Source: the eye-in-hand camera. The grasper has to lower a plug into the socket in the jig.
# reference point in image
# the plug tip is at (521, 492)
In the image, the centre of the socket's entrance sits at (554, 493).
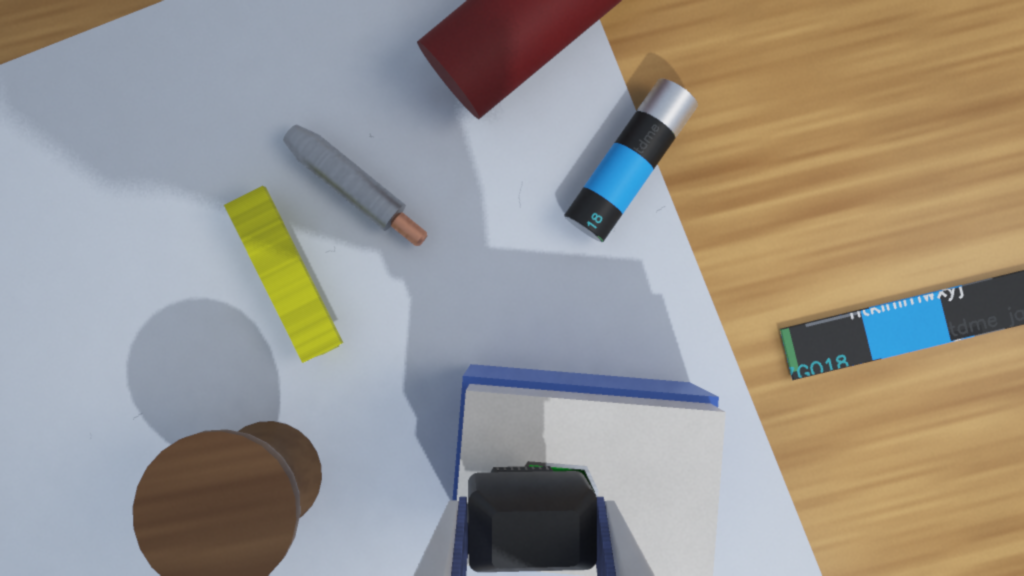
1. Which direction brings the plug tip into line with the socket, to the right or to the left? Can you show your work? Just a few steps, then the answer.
Tip at (521, 492), socket at (554, 493)
Gap along the axis ≈ 11.2 mm
Pushed straight in, it lands at (521, 481)
Its miss has a component of 33.4 px to the left
Scale that way ≈ 4.12 px/mm
Offset = 33.4 / 4.12 = 8.1 mm
So: right
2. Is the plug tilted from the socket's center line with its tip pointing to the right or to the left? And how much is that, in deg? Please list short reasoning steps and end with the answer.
Tip at (521, 492)
30 mm back along its center line: (533, 530)
If it were straight, that would be at (522, 529)
The difference has a component of 10.6 px to the right
At about 5.16 px/mm, that's 10.6 / 5.16 = 2.1 mm
Its rear end leans asin(2.1 / 30) = 4° that way, so its tip points to the left
So: 4° left
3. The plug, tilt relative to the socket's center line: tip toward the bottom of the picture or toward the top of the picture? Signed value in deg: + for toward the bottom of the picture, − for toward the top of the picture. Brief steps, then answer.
Tip at (521, 492)
30 mm back along its center line: (533, 530)
If it were straight, that would be at (522, 529)
The difference has a component of 1.1 px toward the bottom of the picture
At about 5.18 px/mm, that's 1.1 / 5.18 = 0.2 mm
Its rear end leans asin(0.2 / 30) = 0° that way
So: 0
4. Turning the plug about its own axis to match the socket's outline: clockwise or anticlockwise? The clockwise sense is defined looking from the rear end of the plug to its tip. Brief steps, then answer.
Across its tip, its midline runs from (480, 493) to (562, 492)
Matched to the socket, that would run from (481, 490) to (562, 495)
So it's rolled about 5° anticlockwise
So: clockwise
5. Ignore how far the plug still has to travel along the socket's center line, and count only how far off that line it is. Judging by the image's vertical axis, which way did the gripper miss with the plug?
Up
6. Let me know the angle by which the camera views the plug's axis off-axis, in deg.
14
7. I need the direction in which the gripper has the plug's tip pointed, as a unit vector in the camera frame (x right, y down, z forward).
[-0.07, 0.01, 1.00]
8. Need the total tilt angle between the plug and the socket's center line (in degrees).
4
